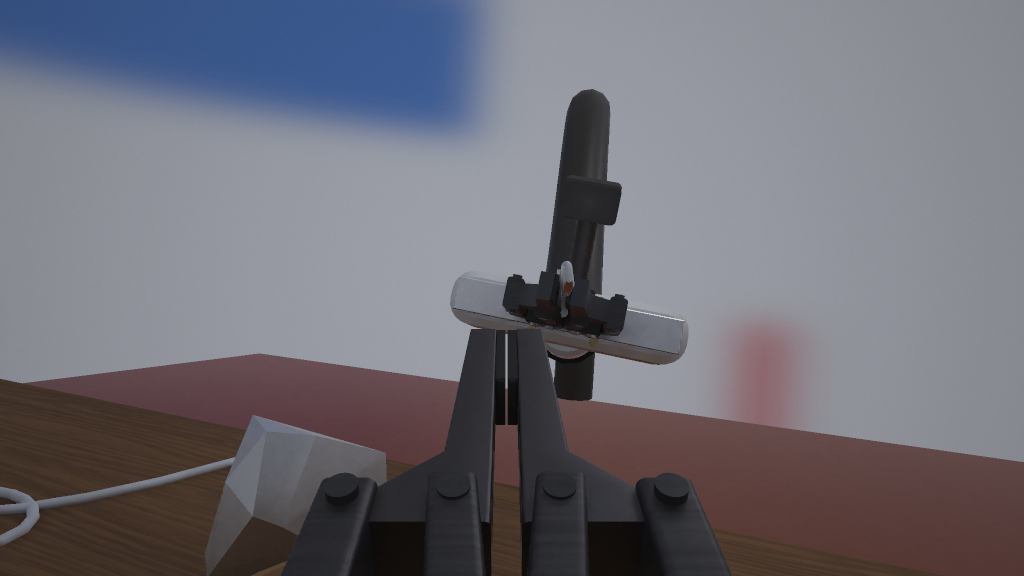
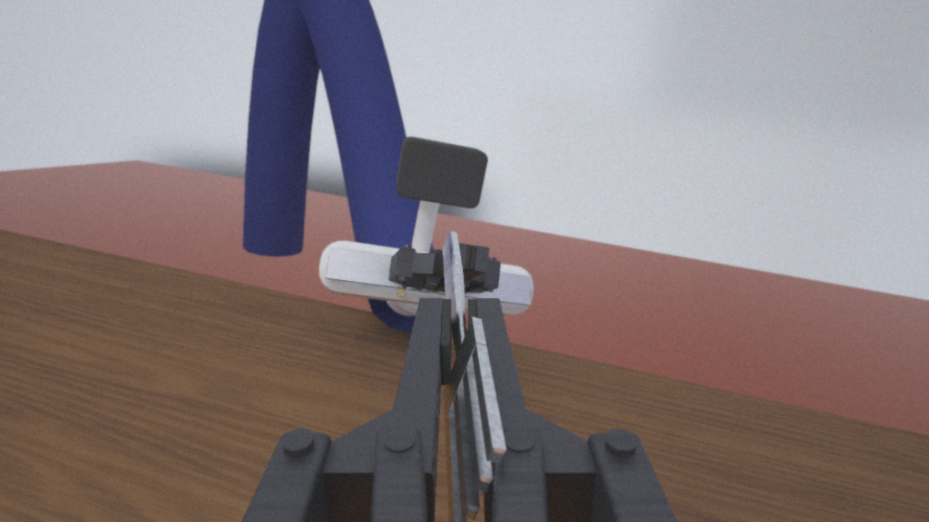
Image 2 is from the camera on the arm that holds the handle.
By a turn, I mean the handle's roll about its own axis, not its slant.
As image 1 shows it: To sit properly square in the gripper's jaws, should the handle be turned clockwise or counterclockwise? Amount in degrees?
Clockwise, 19 degrees
